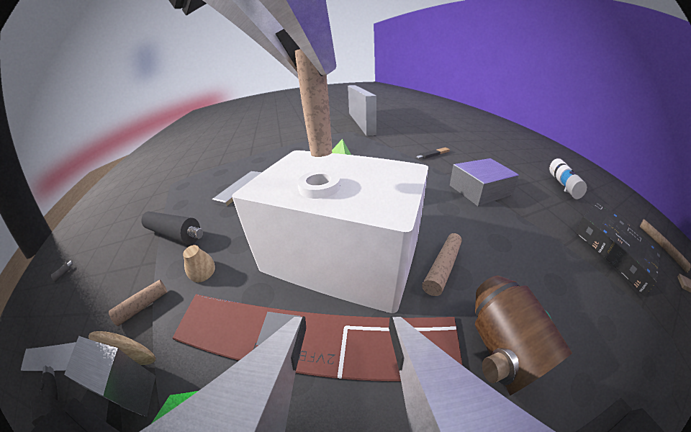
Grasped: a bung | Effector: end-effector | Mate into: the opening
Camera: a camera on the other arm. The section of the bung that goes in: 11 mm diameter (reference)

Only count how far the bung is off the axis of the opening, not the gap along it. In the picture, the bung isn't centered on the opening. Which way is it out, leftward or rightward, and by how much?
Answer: Rightward, 2.6 mm

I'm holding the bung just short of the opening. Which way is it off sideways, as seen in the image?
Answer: Right.

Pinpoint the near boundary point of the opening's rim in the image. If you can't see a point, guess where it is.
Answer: (319, 185)

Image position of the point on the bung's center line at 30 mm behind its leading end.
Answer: (313, 85)

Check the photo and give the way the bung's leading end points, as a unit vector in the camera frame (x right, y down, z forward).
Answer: [0.08, 0.82, 0.56]

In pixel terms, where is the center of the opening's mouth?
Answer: (318, 179)

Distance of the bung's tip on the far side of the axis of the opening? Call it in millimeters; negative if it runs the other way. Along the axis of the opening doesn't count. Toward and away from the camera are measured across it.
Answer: +1.5

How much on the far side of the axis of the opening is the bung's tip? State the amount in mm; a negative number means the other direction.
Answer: +1.5

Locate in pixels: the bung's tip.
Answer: (321, 153)

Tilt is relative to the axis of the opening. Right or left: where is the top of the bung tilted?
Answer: left

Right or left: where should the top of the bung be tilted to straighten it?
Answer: right

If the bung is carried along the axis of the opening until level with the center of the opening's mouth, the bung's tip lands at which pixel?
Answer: (324, 177)

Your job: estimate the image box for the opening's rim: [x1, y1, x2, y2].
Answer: [306, 173, 331, 185]

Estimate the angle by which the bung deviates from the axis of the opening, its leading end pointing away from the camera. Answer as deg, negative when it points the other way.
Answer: -2

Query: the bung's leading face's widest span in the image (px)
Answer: 21 px

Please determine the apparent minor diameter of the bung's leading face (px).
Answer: 7 px

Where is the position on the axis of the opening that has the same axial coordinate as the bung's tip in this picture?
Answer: (315, 155)

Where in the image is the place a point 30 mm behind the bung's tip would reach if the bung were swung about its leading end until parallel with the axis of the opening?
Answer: (315, 85)

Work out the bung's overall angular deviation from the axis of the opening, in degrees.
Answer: 3 deg
